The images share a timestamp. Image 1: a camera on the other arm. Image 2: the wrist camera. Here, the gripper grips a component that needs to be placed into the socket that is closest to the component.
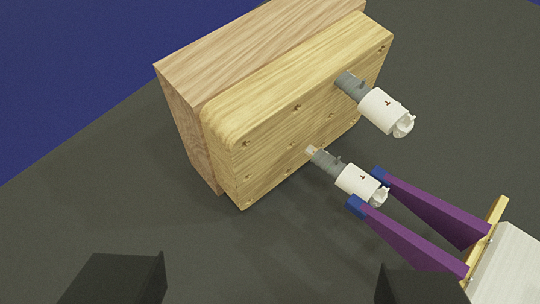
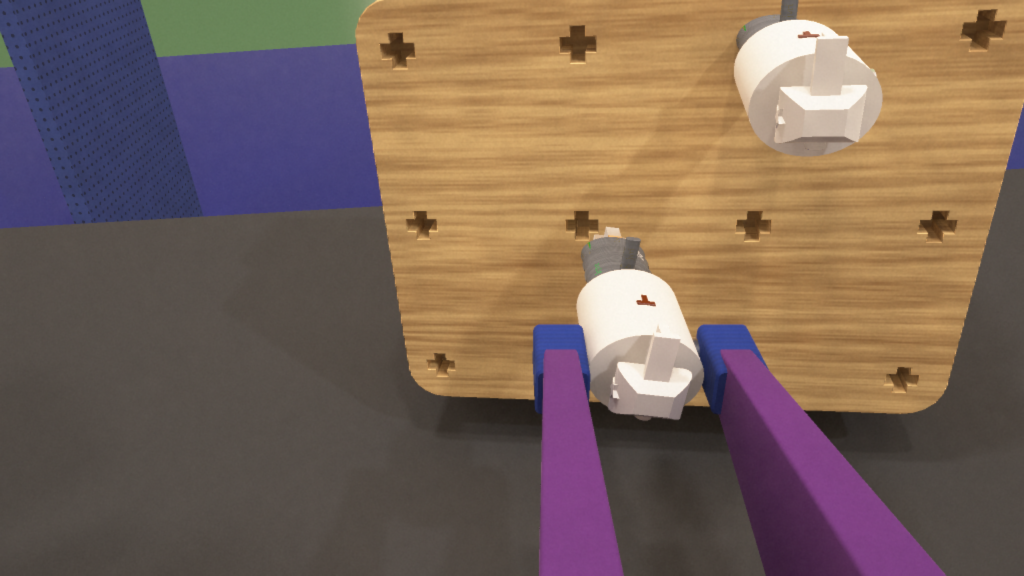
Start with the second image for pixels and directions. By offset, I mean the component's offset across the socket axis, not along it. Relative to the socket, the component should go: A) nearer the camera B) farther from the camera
B

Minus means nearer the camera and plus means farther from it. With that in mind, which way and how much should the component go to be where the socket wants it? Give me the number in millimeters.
+1.9 mm

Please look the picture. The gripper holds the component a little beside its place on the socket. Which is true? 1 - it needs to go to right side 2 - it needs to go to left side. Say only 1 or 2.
2

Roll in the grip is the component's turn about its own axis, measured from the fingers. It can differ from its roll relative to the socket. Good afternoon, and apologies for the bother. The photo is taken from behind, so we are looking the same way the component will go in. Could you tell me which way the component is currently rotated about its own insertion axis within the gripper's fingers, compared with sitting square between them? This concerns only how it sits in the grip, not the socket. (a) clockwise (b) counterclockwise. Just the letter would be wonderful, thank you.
a

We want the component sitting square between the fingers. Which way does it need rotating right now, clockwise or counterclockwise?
It needs rotating counterclockwise, by 7°.

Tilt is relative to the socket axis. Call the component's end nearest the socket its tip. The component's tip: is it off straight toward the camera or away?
Away, by 3°.

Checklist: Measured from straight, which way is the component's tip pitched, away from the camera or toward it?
The tip is pitched 3° away from the camera.

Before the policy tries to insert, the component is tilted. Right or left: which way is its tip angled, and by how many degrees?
Left, 8 degrees

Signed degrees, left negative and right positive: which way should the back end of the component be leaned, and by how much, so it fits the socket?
-8°

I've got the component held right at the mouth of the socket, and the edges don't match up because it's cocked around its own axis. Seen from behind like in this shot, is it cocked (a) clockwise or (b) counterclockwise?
a

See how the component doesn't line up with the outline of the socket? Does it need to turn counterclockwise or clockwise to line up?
counterclockwise
